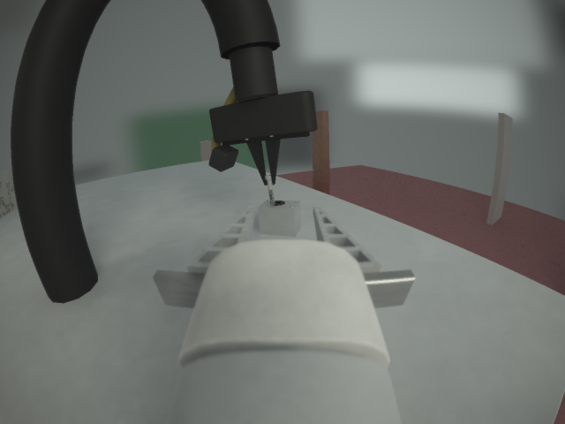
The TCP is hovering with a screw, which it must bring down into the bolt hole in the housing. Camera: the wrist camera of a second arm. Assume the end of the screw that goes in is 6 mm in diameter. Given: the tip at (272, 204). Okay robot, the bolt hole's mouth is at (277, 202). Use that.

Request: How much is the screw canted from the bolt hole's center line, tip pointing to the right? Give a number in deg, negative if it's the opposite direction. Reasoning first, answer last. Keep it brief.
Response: Tip at (272, 204)
30 mm back along its center line: (269, 182)
If it were straight, that would be at (271, 182)
The difference has a component of 2.0 px to the left
At about 0.76 px/mm, that's 2.0 / 0.76 = 2.6 mm
Its top leans asin(2.6 / 30) = 5° that way, so its tip points to the right
Answer: 5
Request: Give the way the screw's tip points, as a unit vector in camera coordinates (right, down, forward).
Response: [0.13, 0.92, 0.37]
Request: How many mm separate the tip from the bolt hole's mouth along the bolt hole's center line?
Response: 1.8 mm
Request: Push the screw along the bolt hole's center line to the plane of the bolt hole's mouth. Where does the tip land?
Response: (272, 205)
